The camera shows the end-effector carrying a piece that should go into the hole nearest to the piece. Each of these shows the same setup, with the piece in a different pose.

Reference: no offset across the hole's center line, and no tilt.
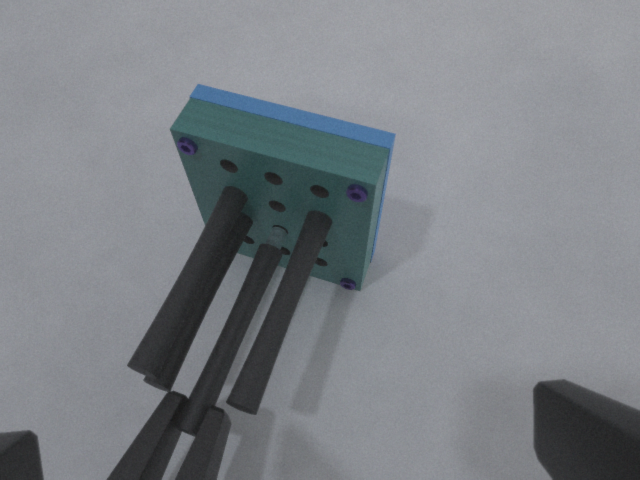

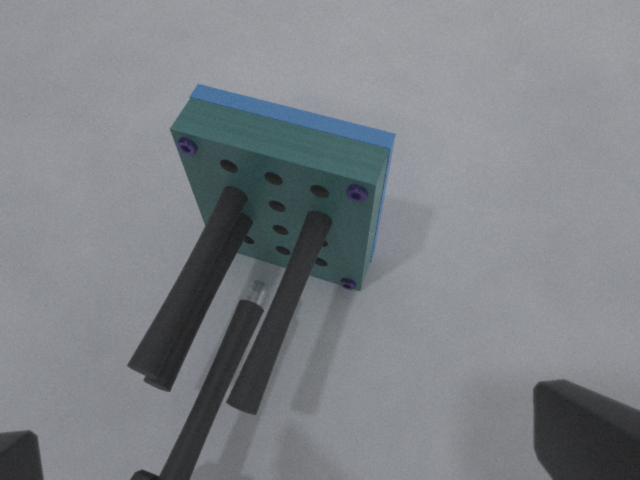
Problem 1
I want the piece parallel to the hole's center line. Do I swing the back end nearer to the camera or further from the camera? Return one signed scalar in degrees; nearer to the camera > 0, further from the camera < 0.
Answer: -1

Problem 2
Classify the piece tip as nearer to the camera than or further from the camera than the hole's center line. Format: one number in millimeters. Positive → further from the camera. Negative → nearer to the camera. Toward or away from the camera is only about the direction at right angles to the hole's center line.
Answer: -1

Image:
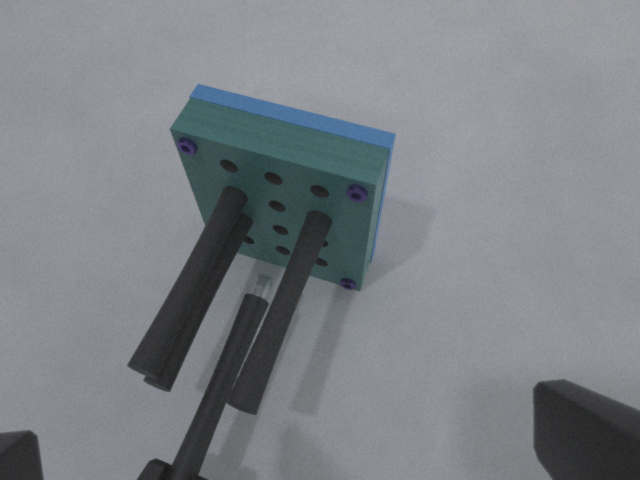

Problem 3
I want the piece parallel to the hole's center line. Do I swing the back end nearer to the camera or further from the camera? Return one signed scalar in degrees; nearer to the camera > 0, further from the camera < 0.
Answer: 2

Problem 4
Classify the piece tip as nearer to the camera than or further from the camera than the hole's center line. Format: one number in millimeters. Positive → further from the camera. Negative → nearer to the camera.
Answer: 1
